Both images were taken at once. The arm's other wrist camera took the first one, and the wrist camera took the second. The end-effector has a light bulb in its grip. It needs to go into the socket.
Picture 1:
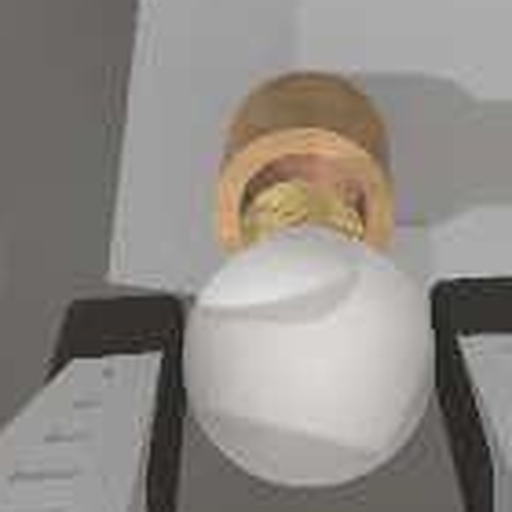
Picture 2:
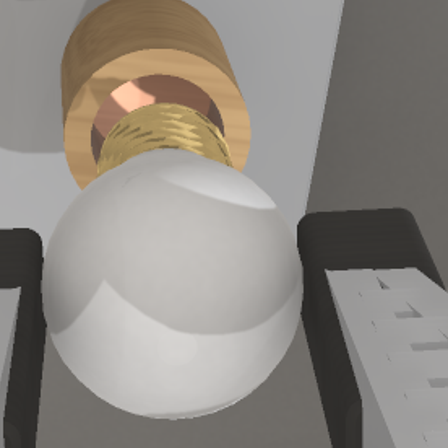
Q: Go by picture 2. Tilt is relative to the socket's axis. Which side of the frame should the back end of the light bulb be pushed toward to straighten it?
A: Right
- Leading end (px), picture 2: [163, 162]
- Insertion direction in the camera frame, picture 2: [-0.12, -0.31, 0.94]
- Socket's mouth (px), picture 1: [303, 213]
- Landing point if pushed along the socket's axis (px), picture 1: [302, 213]
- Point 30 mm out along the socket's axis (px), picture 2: [187, 279]
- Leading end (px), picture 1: [301, 237]
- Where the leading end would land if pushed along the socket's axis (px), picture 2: [158, 138]
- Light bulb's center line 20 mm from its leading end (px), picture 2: [170, 258]
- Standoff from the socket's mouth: 0.6 cm
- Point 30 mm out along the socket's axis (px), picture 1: [295, 354]
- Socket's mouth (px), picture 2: [157, 138]
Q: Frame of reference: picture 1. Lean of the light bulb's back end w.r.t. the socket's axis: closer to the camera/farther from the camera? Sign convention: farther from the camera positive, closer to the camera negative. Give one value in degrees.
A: 0
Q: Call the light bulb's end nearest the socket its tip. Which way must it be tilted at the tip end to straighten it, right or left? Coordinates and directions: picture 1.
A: right
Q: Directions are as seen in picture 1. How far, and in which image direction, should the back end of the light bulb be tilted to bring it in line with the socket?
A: 3° to the left
